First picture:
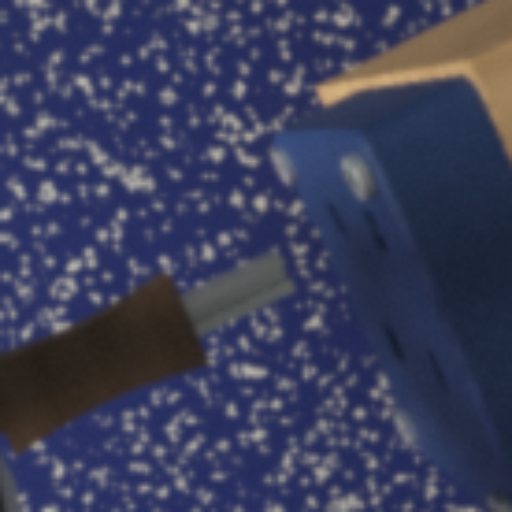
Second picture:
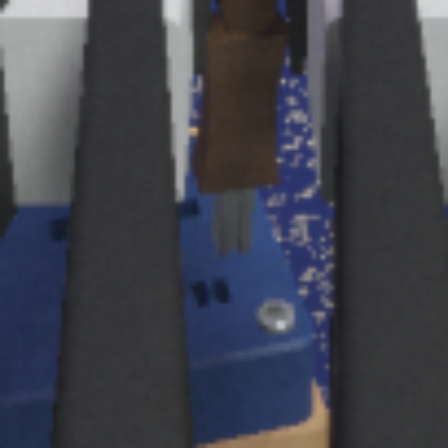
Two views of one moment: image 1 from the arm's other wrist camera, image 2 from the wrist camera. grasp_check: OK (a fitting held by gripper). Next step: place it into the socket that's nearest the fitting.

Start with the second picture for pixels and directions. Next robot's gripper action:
Swing the fitting's tail end 3° left and 4° farther from the camera, pivoting on its tip. Move the fitting 3.3 mm left and 5.8 mm farther from the camera. Then push it straight in.
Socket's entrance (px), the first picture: (375, 230)
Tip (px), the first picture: (282, 270)
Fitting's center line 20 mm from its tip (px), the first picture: (137, 340)
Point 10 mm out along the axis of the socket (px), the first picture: (308, 265)
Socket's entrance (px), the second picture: (211, 292)
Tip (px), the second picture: (230, 243)
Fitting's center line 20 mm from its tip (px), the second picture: (236, 137)
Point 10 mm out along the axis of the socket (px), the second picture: (209, 241)
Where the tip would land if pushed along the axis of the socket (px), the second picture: (232, 317)
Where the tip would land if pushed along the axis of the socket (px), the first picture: (381, 219)
